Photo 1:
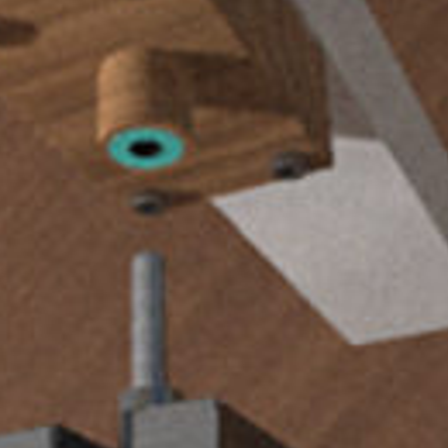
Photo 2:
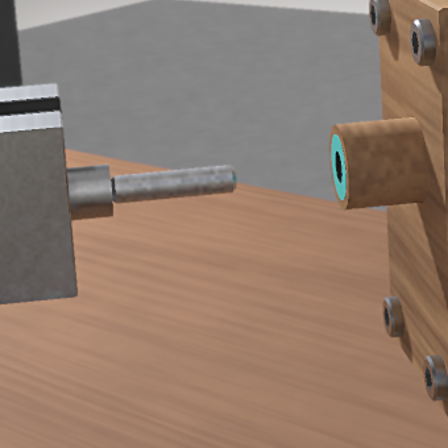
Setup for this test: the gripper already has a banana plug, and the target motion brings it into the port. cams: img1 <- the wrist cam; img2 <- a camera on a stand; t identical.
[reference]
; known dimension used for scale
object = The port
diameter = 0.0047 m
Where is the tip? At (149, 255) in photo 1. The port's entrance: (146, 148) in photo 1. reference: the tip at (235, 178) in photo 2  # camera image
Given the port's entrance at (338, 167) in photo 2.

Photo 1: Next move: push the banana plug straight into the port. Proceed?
Yes. It's lined up and straight, so slide it straight in.
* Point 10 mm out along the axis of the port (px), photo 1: (146, 217)
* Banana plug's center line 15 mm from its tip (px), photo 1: (150, 371)
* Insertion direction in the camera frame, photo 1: [-0.02, -0.88, 0.48]
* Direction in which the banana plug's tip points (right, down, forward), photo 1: [-0.02, -0.88, 0.48]
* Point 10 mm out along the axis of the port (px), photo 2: (270, 173)
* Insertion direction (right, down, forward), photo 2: [0.99, -0.09, 0.05]
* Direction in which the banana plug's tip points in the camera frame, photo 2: [0.99, -0.09, 0.05]
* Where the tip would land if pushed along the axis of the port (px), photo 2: (339, 168)
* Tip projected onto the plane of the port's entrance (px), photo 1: (148, 149)
